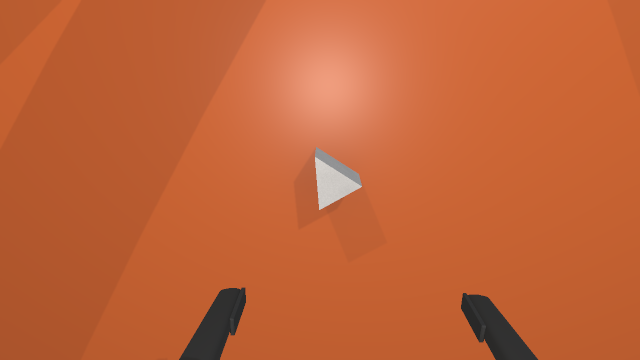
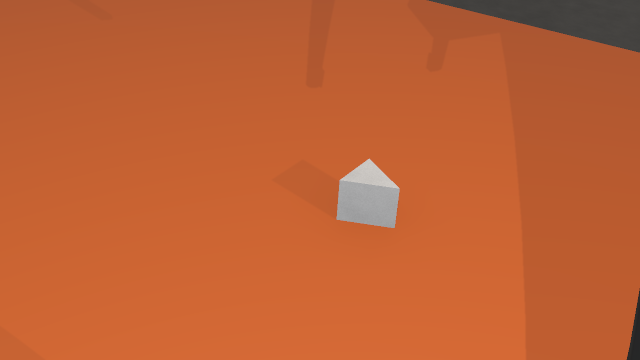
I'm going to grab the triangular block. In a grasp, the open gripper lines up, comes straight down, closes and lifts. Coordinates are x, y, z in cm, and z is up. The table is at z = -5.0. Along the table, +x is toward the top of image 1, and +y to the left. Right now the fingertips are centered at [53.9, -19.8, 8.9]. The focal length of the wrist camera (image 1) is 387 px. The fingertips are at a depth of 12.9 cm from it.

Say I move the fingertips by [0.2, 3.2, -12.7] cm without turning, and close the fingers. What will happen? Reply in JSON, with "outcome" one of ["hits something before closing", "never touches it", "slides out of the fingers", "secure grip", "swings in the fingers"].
{"outcome": "hits something before closing"}

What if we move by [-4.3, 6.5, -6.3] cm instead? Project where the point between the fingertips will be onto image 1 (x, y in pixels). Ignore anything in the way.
[219, 296]

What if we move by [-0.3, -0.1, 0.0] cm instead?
[357, 305]

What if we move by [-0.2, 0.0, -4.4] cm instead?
[347, 243]

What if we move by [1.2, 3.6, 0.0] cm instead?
[243, 265]
